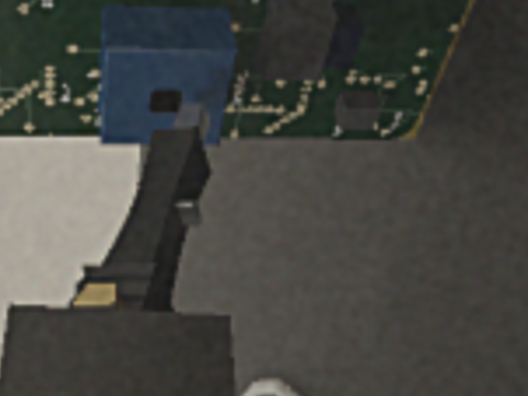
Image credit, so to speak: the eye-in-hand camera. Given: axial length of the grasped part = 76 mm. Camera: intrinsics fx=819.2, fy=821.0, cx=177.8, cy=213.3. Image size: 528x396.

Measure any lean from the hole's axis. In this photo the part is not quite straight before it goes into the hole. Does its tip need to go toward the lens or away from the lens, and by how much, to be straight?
Toward the lens, 8°

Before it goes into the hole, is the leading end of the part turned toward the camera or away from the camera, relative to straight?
away

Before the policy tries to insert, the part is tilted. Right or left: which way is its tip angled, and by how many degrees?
Right, 17 degrees

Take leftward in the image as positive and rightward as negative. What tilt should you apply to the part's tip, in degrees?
17°

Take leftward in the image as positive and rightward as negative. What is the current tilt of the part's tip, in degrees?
-17°

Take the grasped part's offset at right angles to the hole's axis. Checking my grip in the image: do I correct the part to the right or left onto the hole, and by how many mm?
Left, 3.7 mm
